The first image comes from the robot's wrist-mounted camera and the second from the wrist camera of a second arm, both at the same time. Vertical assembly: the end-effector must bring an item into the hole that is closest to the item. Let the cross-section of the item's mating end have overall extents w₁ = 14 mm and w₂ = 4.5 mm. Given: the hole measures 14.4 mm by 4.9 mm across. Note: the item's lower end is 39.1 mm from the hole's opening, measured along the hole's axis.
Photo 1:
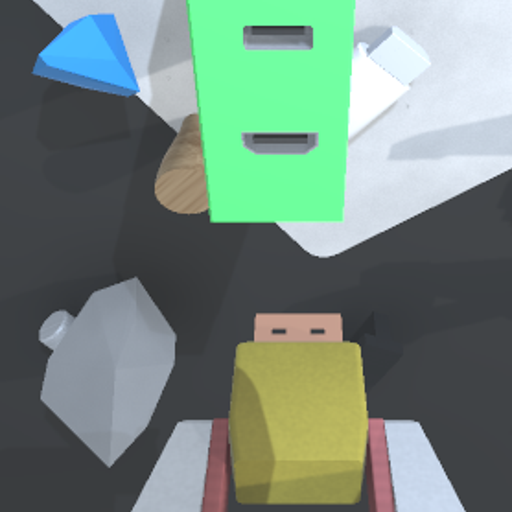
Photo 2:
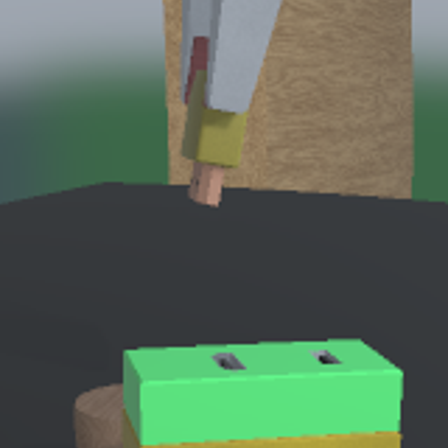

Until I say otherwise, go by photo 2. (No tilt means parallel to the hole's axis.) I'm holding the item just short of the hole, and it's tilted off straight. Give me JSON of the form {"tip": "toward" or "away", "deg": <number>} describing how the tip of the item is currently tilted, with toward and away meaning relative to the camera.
{"tip": "toward", "deg": 2}

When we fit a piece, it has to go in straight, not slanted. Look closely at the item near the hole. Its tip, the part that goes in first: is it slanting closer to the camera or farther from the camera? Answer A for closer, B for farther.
A

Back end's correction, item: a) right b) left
b

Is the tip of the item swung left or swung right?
It's swung left.

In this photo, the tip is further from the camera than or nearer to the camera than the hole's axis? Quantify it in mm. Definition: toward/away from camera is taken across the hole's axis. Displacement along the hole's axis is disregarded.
5 mm nearer

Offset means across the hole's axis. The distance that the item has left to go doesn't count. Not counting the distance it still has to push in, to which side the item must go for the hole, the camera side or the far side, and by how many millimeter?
To the far side, 5 mm.
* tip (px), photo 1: [298, 323]
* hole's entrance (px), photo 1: [280, 143]
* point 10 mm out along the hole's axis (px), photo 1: [279, 176]
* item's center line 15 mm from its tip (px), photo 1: [298, 394]
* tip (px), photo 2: [201, 201]
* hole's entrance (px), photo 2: [227, 361]
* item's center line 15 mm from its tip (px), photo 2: [212, 136]
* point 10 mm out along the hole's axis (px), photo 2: [227, 320]
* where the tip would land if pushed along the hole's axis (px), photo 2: [203, 367]
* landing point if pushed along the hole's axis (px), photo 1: [298, 168]
